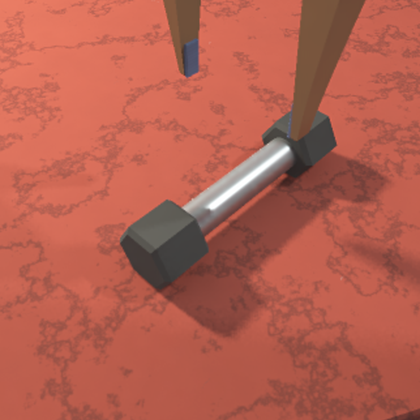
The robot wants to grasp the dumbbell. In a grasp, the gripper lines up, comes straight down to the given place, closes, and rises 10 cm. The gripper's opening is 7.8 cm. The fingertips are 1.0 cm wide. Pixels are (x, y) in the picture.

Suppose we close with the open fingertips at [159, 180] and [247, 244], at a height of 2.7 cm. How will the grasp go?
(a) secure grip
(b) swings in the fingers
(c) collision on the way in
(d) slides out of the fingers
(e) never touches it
d
